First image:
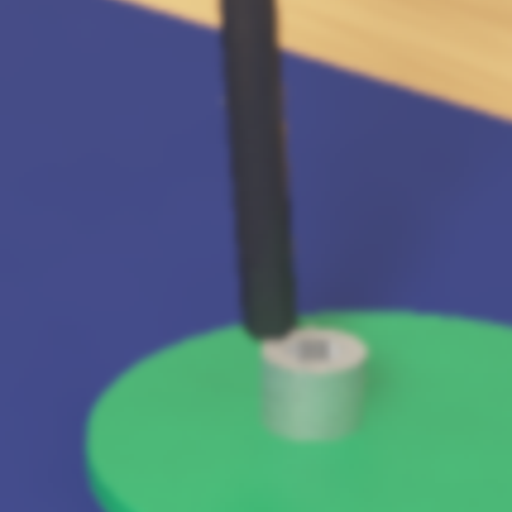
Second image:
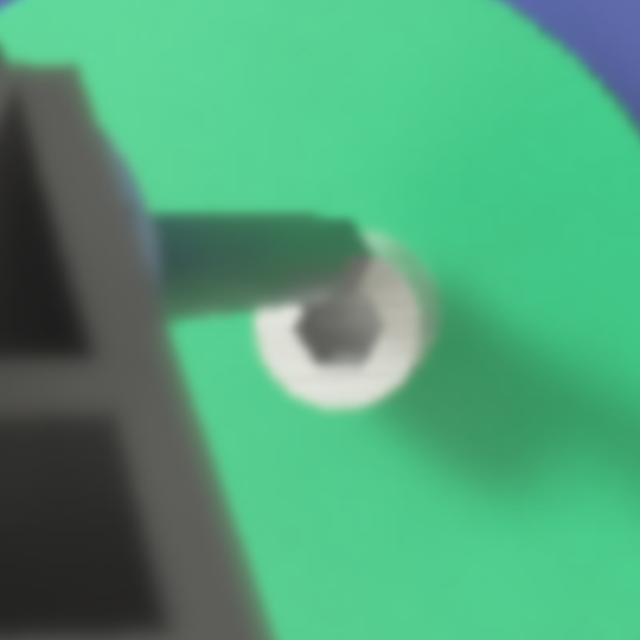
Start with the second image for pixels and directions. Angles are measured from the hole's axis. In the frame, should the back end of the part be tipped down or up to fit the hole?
down
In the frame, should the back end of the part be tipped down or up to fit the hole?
down
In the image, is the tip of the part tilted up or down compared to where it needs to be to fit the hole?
down
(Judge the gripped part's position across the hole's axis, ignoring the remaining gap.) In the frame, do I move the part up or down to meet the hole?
down
